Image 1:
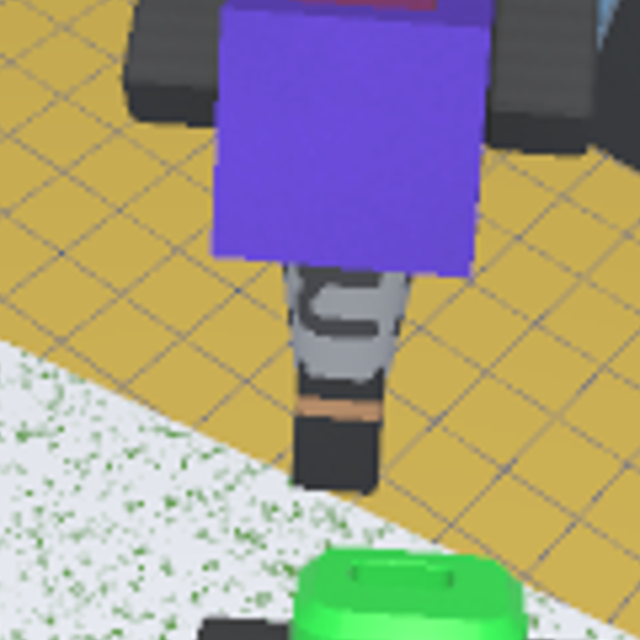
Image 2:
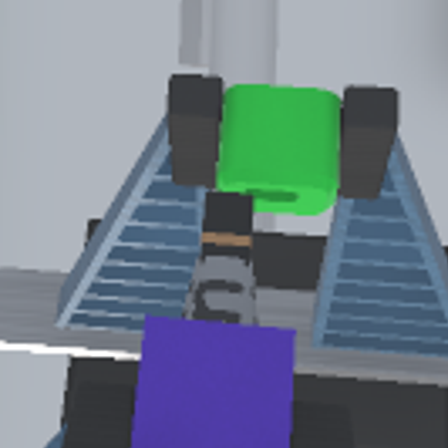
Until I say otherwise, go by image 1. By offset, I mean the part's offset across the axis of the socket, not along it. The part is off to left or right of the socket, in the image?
Left
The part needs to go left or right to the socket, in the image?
Right
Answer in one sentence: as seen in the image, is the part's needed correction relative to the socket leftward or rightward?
Its needed correction is rightward.
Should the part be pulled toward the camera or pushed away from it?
pulled
